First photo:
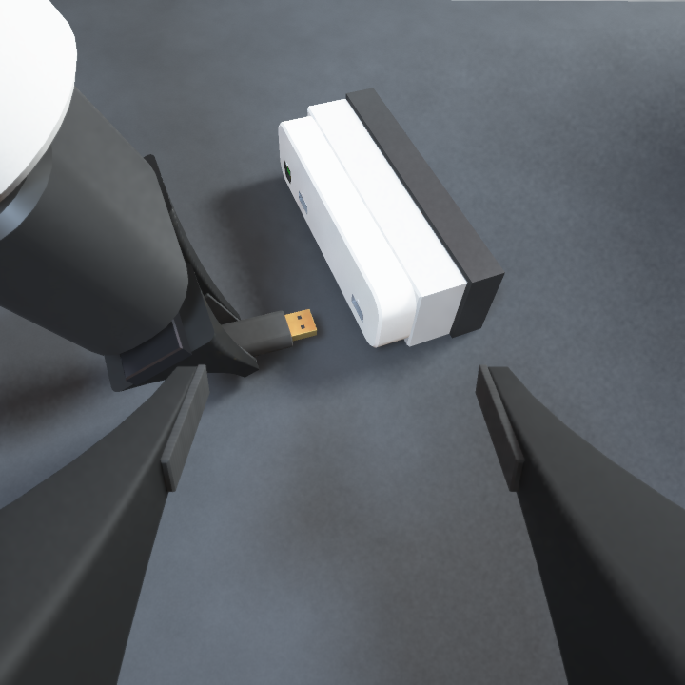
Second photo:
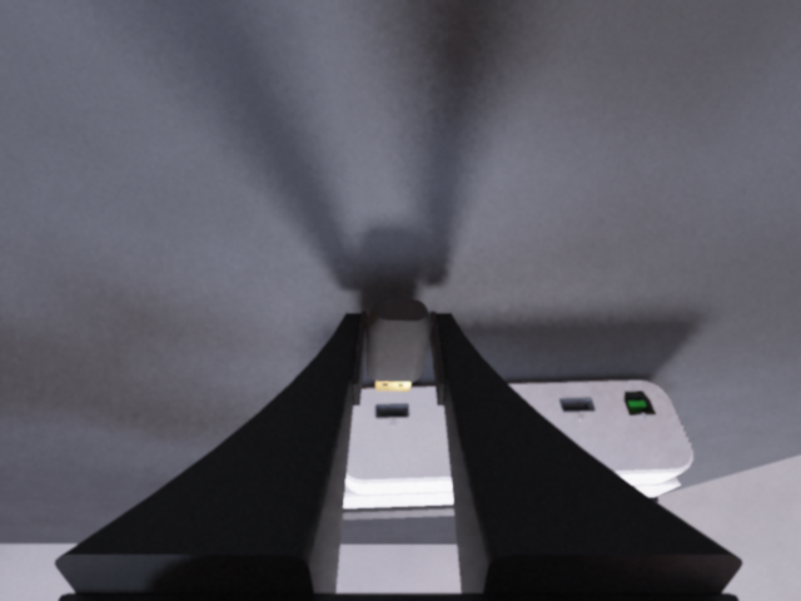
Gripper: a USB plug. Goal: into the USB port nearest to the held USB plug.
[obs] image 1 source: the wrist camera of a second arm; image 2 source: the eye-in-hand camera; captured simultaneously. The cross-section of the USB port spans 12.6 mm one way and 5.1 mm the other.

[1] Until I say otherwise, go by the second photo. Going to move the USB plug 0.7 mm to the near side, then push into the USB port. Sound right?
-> Not yet. Tilt the USB plug's back end 3° left, pivoting on its leading end. Then make that move, and push it straight in.

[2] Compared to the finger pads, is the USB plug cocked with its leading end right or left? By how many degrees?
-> Left, 3°

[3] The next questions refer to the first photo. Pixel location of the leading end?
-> (313, 321)

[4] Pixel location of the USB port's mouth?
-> (357, 308)

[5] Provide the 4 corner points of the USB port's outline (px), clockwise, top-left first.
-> (352, 294), (363, 315), (362, 321), (351, 301)

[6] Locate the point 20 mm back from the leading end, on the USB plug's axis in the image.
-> (270, 332)

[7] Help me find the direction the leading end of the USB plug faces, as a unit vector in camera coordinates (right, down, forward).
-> [0.95, -0.25, 0.21]

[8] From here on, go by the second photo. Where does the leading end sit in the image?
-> (392, 385)

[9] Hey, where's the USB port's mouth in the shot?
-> (392, 410)

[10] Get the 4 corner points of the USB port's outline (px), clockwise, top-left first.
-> (376, 405), (407, 404), (408, 416), (376, 417)

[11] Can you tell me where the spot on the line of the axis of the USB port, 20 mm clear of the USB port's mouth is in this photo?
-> (391, 389)

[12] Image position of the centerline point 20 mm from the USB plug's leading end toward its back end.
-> (395, 358)

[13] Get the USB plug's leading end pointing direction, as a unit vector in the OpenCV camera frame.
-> [-0.06, 0.60, 0.80]

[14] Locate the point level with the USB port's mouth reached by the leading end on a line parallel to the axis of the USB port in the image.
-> (392, 409)

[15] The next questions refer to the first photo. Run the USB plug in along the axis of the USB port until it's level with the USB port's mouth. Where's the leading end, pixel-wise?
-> (357, 308)

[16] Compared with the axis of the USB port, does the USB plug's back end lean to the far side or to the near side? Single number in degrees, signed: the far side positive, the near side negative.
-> 2

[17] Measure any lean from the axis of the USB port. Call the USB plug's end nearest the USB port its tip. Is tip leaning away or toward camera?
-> toward
